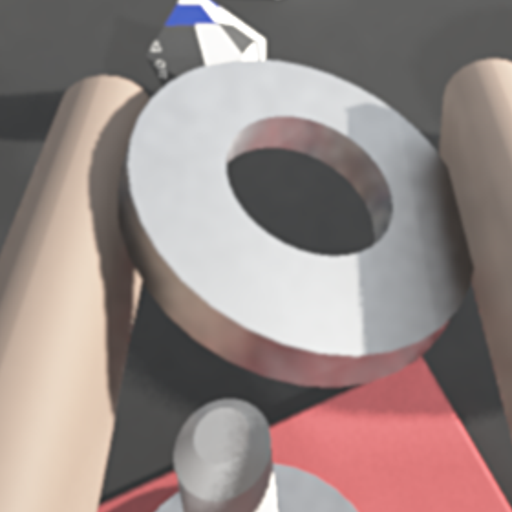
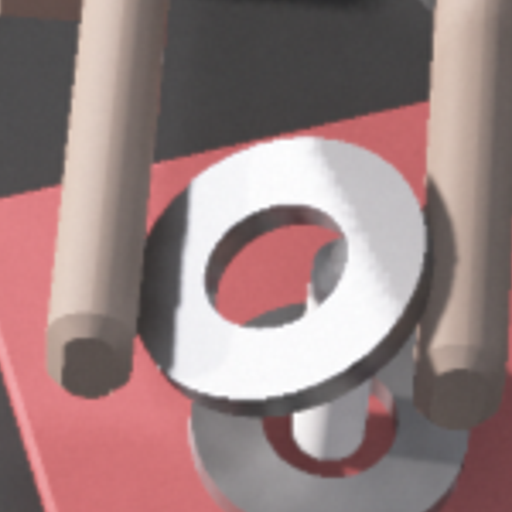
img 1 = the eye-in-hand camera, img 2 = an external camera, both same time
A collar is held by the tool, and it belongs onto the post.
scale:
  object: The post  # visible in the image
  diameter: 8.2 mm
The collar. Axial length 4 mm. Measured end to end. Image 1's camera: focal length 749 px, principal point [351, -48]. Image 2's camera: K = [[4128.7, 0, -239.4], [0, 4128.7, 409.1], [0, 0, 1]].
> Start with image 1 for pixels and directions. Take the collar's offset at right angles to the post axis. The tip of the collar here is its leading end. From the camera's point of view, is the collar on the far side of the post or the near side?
The far side
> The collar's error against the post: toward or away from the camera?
Away
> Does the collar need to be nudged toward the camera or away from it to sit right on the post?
Toward it
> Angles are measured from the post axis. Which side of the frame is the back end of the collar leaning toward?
Right
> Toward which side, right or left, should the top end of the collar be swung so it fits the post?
left
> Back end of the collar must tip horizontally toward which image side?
Left
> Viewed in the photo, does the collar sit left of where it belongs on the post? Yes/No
No
